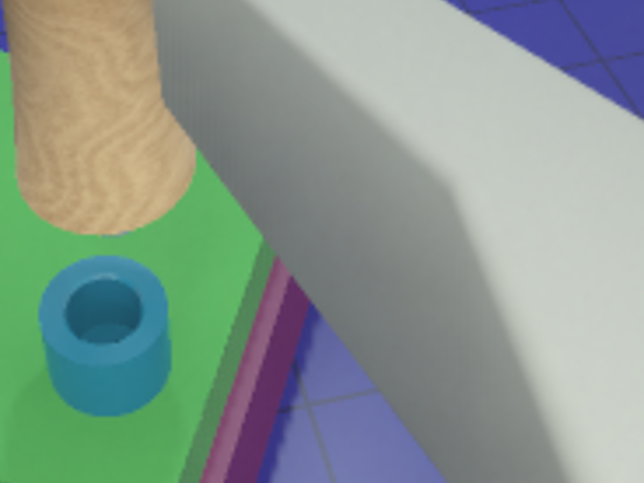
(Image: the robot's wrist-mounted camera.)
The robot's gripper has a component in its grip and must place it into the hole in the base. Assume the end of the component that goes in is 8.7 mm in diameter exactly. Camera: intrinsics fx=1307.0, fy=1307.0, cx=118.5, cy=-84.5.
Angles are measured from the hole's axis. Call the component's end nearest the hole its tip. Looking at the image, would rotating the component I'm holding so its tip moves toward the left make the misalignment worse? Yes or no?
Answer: No
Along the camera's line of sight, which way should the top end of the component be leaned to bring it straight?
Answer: Away from the camera
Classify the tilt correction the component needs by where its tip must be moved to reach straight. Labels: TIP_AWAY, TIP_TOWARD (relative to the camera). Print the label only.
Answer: TIP_TOWARD
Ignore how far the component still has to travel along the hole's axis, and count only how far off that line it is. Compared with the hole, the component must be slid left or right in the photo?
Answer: Left
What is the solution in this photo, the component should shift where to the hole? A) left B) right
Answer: A
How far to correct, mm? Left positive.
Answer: 3.0 mm
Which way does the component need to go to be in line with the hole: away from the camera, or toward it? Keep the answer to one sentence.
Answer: It needs to go toward the camera.
